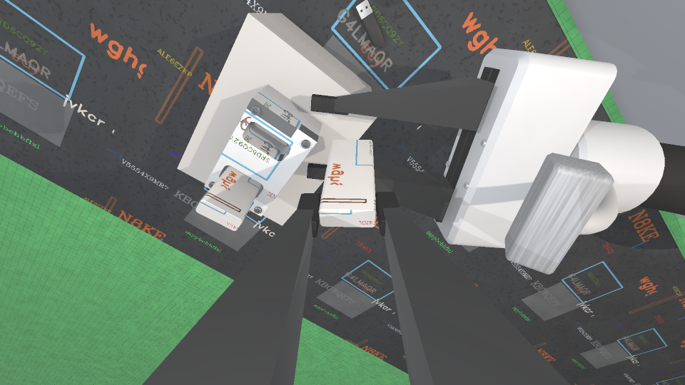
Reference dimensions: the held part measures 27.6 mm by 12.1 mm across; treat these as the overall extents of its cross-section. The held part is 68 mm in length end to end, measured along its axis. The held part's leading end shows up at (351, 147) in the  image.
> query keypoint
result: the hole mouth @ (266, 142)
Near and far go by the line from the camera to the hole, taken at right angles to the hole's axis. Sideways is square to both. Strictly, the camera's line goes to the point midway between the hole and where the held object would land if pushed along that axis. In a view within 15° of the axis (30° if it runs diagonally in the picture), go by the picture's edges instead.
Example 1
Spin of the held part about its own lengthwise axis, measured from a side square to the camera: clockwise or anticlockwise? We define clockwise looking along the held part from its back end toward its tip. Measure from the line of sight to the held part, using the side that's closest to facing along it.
Anticlockwise
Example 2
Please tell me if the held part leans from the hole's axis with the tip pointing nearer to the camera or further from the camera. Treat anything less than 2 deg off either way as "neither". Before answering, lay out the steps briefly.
If it were straight, the held part would be seen about 24° from end-on
It's seen about 30° from end-on
Its back end leans 30 - 24 = 6° further from the camera, so its tip points nearer to the camera
Answer: Nearer
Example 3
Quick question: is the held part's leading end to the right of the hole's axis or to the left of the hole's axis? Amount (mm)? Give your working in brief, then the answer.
Tip at (351, 147), hole at (266, 142)
Gap along the axis ≈ 1.2 mm
Pushed straight in, it lands at (351, 146)
Its miss has a component of 82.2 px to the right
Scale that way ≈ 1.49 px/mm
Offset = 82.2 / 1.49 = 55.2 mm
Answer: 55.2 mm right
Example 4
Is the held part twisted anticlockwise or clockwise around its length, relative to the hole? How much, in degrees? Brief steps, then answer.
Across its tip, its midline runs from (332, 147) to (371, 147)
Matched to the hole, that would run from (335, 136) to (367, 157)
So it's rolled about 38° anticlockwise
Answer: 38 deg anticlockwise
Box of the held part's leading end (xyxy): [331, 139, 372, 154]
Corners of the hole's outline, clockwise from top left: (251, 119), (292, 146), (281, 163), (240, 137)
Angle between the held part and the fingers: 11 deg
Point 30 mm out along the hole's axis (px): (253, 162)
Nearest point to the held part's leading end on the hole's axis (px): (266, 143)
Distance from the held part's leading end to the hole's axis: 58.0 mm
